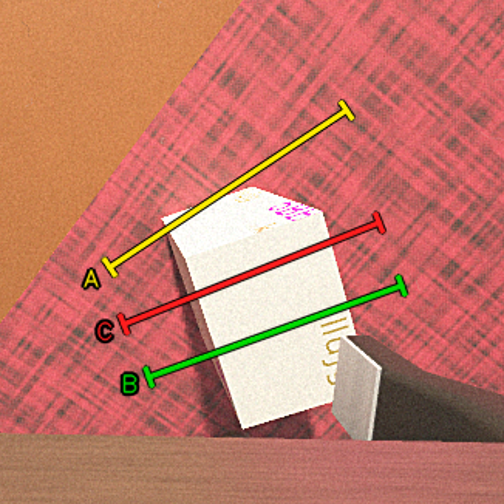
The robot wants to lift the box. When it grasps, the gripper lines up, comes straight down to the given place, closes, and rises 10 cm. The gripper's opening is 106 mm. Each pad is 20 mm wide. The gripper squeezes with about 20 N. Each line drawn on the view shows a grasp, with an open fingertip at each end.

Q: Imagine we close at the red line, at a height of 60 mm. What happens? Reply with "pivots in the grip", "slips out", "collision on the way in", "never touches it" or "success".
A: success
